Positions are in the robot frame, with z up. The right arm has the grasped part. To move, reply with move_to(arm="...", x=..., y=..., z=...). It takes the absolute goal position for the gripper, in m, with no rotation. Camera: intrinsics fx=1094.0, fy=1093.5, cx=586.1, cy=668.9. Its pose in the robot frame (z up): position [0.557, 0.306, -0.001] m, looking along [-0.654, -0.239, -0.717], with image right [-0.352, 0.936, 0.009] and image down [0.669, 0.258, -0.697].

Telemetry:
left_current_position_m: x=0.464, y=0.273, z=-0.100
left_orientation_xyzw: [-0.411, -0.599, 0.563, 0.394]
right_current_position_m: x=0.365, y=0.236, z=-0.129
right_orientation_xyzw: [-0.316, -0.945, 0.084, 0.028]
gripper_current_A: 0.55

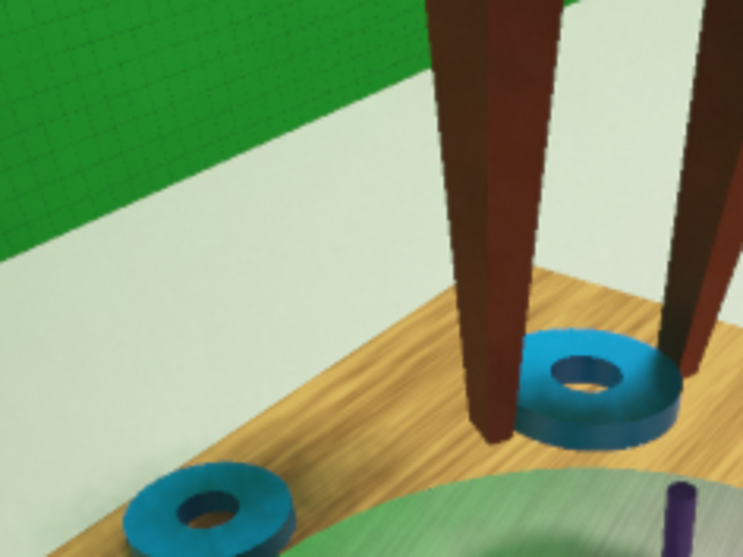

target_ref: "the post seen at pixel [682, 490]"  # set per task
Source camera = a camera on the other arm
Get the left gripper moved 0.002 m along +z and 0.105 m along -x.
move_to(arm="left", x=0.359, y=0.273, z=-0.098)
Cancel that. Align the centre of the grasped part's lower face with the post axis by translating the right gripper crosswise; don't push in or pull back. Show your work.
Now at x=0.365, y=0.236, z=-0.129
Move by x=0.016, y=0.027, z=0.000
x: 0.365 + 0.016 = 0.381
y: 0.236 + 0.027 = 0.263
z: -0.129 + 0.000 = -0.129
Answer: move_to(arm="right", x=0.381, y=0.263, z=-0.129)
